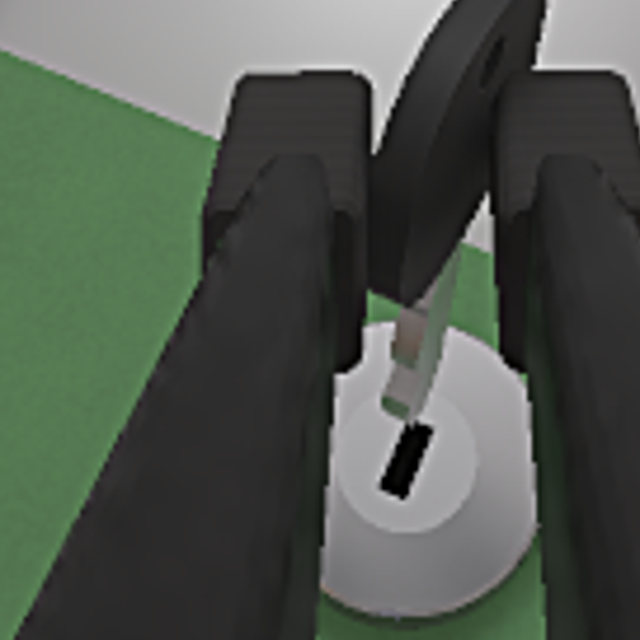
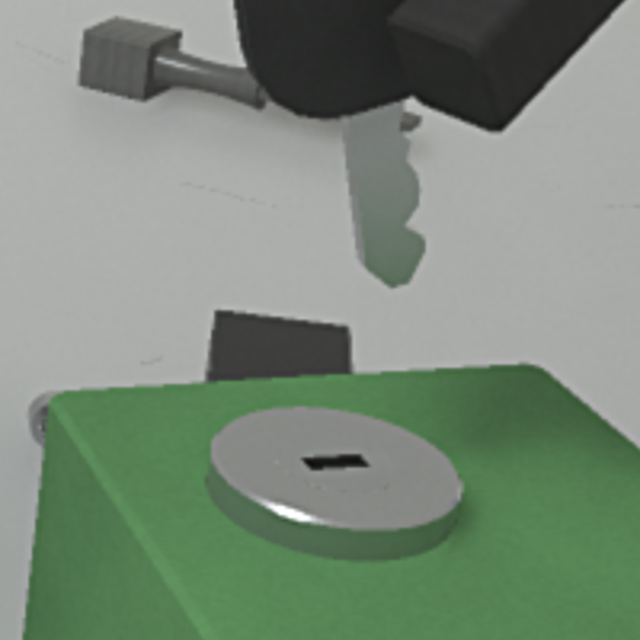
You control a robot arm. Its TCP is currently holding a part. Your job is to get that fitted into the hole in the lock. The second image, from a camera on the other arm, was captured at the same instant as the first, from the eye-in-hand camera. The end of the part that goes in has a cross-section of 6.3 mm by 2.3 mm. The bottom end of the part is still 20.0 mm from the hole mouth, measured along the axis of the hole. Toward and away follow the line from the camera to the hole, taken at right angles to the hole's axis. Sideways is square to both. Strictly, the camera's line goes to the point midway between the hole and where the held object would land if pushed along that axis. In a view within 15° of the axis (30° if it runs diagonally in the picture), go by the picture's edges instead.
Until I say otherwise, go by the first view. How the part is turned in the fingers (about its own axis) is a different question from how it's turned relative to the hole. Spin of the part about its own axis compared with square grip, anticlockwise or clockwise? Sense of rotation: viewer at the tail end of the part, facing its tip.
Clockwise
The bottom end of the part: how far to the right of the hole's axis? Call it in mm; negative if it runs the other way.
0
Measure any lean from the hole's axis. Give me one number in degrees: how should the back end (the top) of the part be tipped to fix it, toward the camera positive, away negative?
+17.6°
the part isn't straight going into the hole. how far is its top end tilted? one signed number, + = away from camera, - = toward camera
+17.6°
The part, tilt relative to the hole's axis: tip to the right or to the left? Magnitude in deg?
3.9 degrees left
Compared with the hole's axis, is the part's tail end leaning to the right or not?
Yes
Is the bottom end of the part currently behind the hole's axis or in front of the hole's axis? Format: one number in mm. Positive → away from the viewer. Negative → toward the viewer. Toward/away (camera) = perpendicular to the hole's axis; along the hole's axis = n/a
-3
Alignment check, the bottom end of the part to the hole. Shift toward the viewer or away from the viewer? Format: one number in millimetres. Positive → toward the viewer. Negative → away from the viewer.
-3
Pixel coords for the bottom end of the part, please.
x=405, y=411
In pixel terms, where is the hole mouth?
x=406, y=458
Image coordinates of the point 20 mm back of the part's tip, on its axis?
x=437, y=235
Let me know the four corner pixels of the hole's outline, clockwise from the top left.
x=407, y=416, x=435, y=428, x=405, y=501, x=377, y=488
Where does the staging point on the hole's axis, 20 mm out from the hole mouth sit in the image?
x=413, y=373
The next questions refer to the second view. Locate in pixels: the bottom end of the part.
x=395, y=280
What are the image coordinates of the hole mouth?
x=335, y=462
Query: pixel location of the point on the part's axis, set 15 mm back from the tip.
x=381, y=146
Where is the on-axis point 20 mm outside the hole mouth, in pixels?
x=370, y=284
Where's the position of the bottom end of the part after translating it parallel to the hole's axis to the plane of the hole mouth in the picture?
x=359, y=457
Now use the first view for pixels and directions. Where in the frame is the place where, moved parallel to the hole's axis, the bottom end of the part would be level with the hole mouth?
x=399, y=493
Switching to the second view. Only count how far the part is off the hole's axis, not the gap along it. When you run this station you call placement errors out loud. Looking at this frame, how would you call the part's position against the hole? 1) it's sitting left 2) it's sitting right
2
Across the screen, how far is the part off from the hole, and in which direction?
2 mm to the right
